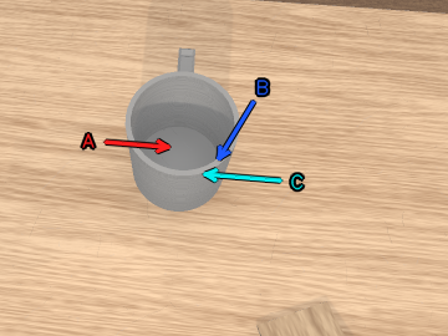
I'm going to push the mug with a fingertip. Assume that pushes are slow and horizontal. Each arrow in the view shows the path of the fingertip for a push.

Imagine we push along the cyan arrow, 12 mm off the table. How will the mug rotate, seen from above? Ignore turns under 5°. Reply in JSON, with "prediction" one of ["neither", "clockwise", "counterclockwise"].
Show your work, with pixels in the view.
The push goes from (279, 180) to (205, 174).
In the view, it goes mostly left.
The center of mass is at (180, 141). Projected to the push's height, it's at (179, 153).
The push's line passes below the center of mass.
Pushing left, below the center of mass, turns it clockwise.
Answer: {"prediction": "clockwise"}
